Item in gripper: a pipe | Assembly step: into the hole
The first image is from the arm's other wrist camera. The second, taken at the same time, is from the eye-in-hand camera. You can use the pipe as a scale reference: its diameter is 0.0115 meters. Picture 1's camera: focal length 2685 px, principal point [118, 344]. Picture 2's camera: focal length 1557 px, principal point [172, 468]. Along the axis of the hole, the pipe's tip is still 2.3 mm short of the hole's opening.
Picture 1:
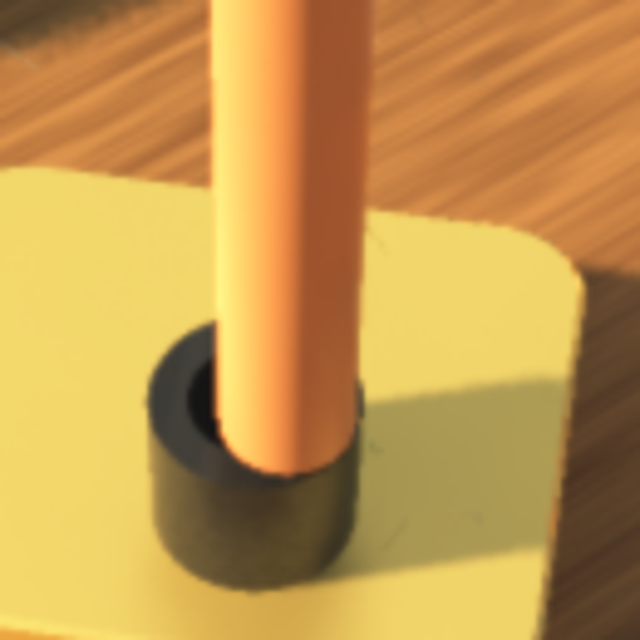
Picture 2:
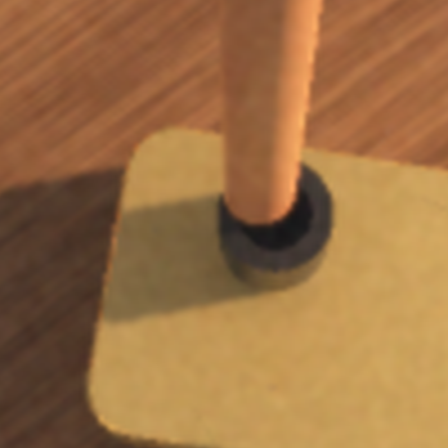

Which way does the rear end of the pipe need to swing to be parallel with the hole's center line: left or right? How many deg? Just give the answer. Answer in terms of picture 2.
left, 1 deg
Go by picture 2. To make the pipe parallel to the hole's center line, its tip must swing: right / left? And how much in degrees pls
right, 1 deg
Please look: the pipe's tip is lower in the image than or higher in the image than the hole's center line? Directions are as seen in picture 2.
higher
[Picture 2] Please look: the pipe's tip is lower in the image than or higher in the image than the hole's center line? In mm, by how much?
higher, 3.6 mm
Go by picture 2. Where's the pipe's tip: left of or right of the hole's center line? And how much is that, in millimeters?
left, 2.7 mm
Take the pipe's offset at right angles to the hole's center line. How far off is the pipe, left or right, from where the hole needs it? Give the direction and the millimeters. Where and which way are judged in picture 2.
2.7 mm left
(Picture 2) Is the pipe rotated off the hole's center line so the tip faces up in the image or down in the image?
down
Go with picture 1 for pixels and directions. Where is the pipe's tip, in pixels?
[288, 417]
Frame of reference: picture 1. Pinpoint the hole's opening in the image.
[255, 399]
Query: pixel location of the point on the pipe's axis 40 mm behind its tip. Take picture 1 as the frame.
[292, 107]
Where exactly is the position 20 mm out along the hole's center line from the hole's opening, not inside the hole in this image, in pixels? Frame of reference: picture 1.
[257, 250]
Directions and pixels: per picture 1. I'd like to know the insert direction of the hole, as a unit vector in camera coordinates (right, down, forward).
[0.03, 0.61, 0.79]
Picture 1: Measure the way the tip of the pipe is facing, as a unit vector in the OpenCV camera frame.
[0.04, 0.58, 0.81]
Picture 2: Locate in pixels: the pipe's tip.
[258, 188]
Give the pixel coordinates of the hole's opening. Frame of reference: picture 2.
[275, 214]
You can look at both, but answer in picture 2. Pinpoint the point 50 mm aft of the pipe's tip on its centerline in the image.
[265, 71]
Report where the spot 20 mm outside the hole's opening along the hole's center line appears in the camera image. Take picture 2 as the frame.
[278, 181]
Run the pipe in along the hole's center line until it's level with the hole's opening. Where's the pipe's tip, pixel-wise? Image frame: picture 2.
[258, 192]
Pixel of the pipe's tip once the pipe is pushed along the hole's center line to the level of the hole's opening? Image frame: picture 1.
[287, 432]
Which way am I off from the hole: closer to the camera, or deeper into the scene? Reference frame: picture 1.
Closer to the camera.
